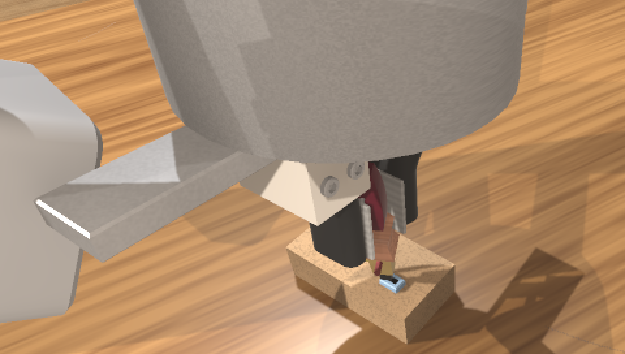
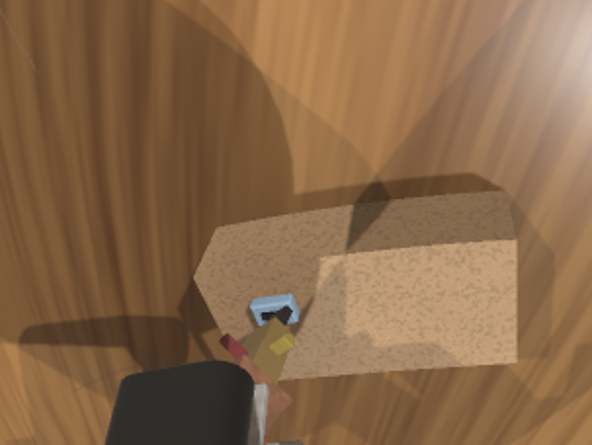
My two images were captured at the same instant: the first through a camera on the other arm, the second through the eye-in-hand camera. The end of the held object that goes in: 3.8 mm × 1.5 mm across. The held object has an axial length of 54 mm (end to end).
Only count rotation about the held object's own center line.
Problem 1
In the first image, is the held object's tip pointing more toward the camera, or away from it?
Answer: Away
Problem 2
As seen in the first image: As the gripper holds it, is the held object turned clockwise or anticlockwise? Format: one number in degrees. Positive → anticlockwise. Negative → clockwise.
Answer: 29
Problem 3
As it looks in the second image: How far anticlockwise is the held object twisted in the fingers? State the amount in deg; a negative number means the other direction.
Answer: 29
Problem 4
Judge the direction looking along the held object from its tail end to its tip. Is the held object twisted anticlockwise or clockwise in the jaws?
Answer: Anticlockwise
